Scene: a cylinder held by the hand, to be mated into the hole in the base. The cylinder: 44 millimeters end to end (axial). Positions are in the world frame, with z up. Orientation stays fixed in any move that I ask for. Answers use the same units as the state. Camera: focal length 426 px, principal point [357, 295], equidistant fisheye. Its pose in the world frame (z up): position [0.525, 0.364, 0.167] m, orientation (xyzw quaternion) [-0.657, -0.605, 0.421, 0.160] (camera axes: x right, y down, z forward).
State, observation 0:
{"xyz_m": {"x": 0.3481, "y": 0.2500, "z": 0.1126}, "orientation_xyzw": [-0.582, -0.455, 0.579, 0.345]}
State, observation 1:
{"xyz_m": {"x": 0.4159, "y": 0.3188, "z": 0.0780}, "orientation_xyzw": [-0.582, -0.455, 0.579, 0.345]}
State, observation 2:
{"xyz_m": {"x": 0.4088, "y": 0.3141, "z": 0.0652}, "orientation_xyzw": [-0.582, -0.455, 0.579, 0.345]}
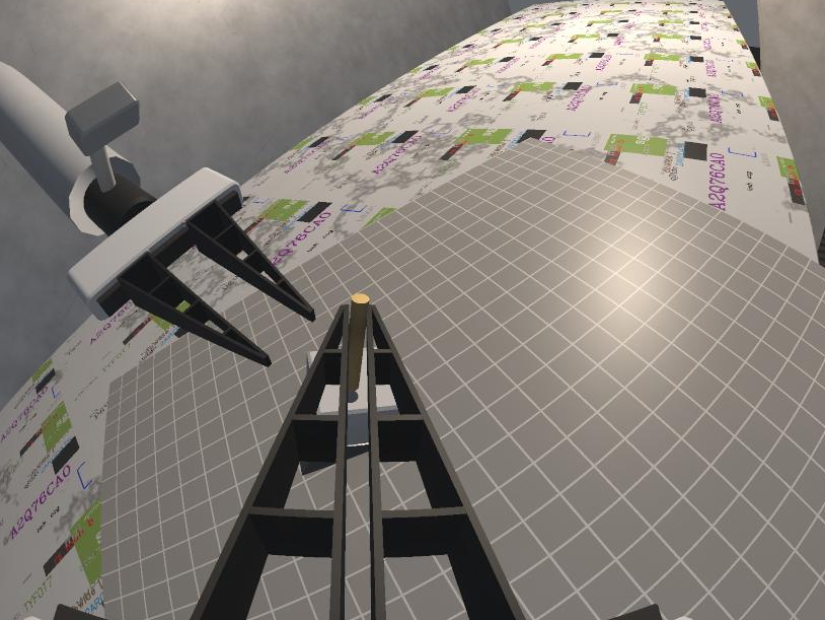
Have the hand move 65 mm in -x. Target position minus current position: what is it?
{"x": -0.0650, "y": 0.0000, "z": 0.0000}
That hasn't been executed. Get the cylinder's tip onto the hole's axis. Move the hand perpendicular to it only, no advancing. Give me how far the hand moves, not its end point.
{"x": 0.0000, "y": -0.0006, "z": 0.0003}
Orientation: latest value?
[-0.582, -0.455, 0.579, 0.345]
